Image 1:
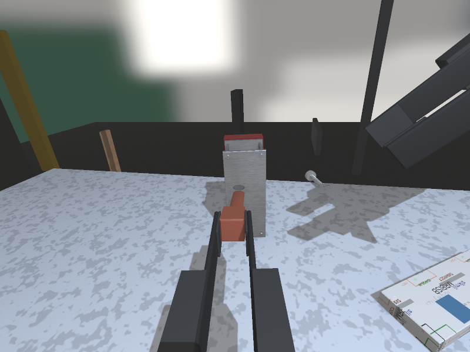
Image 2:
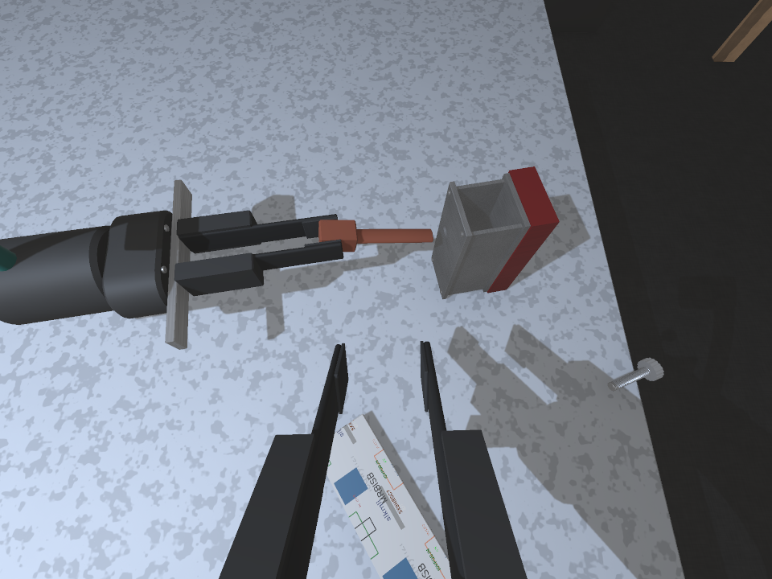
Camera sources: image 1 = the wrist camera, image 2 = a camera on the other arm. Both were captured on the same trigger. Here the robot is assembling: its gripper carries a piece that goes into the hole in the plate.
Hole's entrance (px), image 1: (238, 187)
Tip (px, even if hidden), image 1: (238, 193)
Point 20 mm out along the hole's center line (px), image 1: (238, 196)
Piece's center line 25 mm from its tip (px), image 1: (237, 200)
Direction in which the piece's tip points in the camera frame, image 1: [0.07, -0.23, 0.97]
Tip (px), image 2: (431, 235)
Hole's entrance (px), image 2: (445, 232)
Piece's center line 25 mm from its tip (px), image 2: (402, 235)
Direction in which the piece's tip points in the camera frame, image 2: [0.97, -0.04, 0.23]
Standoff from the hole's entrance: 12 mm
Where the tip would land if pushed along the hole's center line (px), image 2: (445, 233)
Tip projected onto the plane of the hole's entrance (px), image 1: (238, 188)
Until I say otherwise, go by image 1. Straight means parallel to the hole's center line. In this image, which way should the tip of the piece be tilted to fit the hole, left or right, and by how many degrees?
Left, 3.2 degrees
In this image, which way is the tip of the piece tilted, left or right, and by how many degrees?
Right, 3.2 degrees
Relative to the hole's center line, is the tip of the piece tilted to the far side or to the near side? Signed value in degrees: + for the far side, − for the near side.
11.4
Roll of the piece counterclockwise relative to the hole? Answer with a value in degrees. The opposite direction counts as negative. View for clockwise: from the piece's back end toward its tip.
0.0
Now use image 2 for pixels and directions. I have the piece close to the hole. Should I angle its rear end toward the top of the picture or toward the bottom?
Bottom
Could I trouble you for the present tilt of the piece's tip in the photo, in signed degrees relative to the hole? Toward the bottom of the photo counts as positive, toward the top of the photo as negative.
+8.1°
